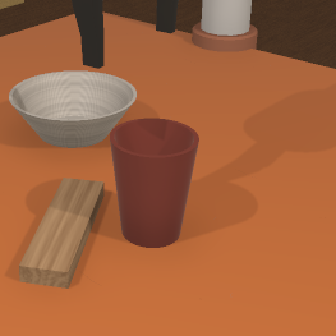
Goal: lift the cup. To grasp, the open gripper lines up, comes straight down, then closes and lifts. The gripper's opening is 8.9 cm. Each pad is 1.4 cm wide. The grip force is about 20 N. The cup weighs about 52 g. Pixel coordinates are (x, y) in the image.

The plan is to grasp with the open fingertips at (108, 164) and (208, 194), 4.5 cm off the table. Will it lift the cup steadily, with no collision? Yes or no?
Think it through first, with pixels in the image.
Way in: clear.
The fingers overlap it by 4.0 cm from their tips.
Width at the pads: 6.1 cm
Once gripped, the pads press on it about 5° from head-on.
Weight: about 52 g
Center of mass: (152, 187), 0.7 cm horizontally from the middle of where it's gripped
The pads can hold that.
Answer: Yes
